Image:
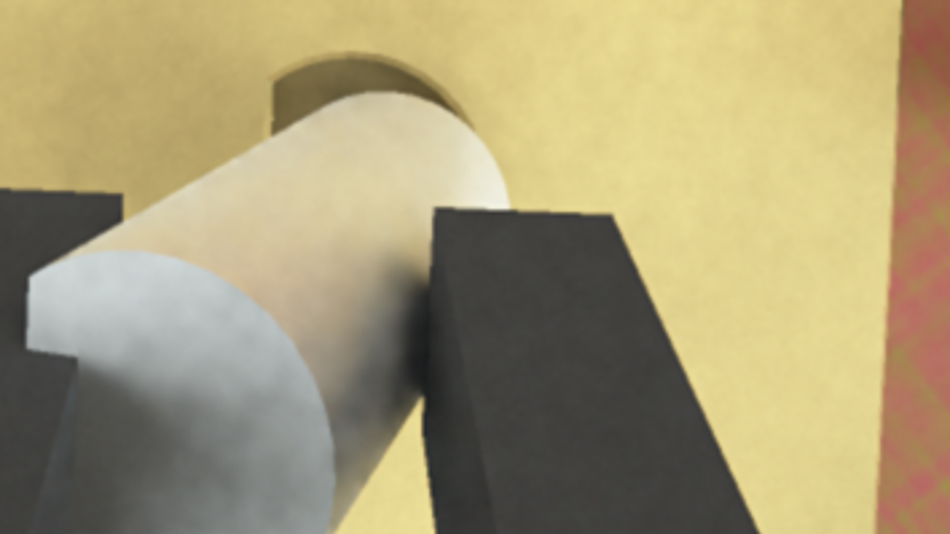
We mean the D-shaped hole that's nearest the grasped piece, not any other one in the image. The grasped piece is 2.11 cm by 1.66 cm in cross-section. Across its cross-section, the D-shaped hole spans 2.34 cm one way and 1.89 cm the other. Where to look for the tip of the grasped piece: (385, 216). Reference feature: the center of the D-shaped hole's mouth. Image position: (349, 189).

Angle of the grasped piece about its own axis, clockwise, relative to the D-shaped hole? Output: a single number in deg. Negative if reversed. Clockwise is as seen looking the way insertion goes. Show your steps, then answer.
Across its tip, its midline runs from (290, 207) to (483, 225)
Matched to the D-shaped hole, that would run from (290, 207) to (483, 225)
So it's rolled about 0°
Final answer: 0
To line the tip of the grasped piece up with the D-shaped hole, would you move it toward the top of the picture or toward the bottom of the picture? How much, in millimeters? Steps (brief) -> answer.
Tip at (385, 216), D-shaped hole at (349, 189)
Gap along the axis ≈ 8.5 mm
Pushed straight in, it lands at (381, 195)
Its miss has a component of 5.8 px toward the bottom of the picture
Scale that way ≈ 11.14 px/mm
Offset = 5.8 / 11.14 = 0.5 mm
Final answer: Up, 0.5 mm
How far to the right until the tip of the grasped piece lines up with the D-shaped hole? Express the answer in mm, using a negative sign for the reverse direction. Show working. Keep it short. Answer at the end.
Tip at (385, 216), D-shaped hole at (349, 189)
Gap along the axis ≈ 8.5 mm
Pushed straight in, it lands at (381, 195)
Its miss has a component of 31.8 px to the right
Scale that way ≈ 11.24 px/mm
Offset = 31.8 / 11.24 = 2.8 mm
Final answer: -2.8
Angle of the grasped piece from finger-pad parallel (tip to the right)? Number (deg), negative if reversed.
+14
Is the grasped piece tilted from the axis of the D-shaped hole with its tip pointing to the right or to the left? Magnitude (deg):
Right, 14°
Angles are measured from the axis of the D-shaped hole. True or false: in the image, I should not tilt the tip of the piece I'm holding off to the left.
False
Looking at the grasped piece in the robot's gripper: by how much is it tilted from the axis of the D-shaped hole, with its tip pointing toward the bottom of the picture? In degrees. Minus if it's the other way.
+1
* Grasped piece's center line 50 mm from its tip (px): (220, 373)
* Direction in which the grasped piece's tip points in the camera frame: [0.26, -0.02, 0.97]
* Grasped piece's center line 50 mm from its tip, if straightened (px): (427, 402)
